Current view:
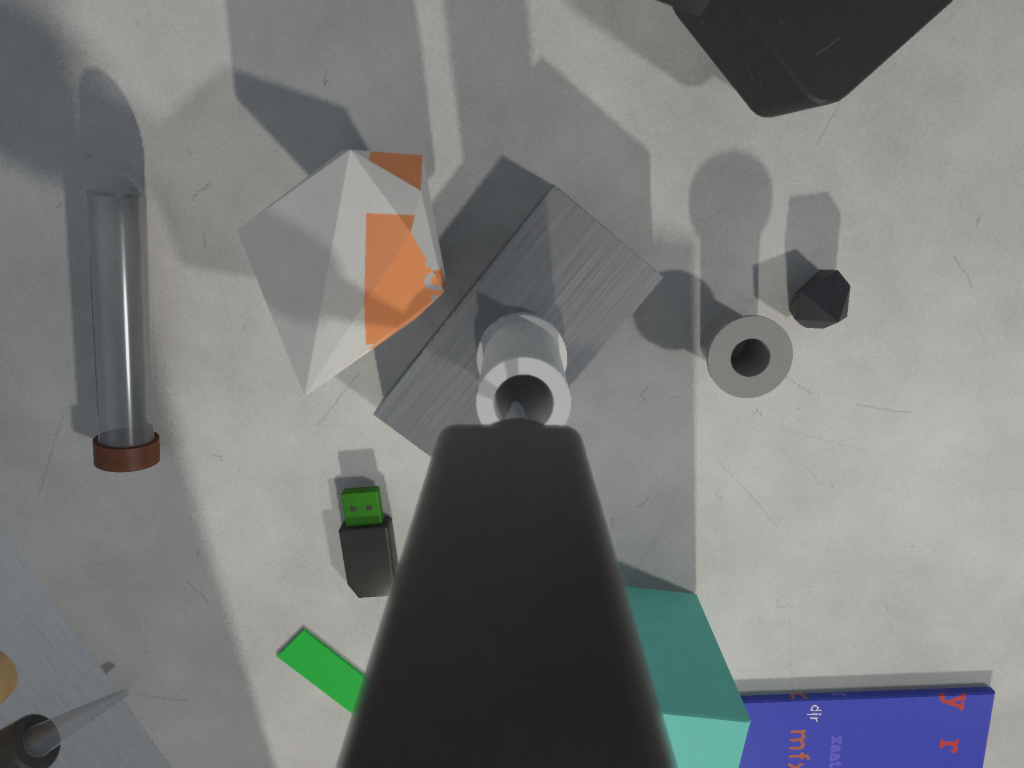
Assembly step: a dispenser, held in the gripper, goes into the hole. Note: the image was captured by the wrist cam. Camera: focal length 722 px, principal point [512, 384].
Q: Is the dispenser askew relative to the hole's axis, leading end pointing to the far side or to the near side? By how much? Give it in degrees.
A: far side, 2°
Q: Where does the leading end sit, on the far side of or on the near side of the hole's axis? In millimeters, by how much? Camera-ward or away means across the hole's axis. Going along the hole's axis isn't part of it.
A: far side, 0.2 mm
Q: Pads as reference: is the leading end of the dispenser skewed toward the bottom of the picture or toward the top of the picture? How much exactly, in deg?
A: 0°
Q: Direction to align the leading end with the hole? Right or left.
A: right
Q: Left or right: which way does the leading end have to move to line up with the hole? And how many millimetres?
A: right, 1.8 mm
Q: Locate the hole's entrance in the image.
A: [523, 403]
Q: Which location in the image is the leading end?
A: [515, 406]
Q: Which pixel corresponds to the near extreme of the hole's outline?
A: [523, 374]
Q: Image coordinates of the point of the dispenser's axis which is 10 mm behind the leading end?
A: [516, 419]
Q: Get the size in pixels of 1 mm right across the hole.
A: 4.3
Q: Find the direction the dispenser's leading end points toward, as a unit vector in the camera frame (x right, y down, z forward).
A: [0.00, -0.25, 0.97]
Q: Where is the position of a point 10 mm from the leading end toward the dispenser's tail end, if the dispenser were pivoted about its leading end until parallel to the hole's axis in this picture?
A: [515, 420]
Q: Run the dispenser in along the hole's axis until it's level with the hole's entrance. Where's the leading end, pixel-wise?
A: [515, 404]
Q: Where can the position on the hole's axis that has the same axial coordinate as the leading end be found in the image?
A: [523, 405]
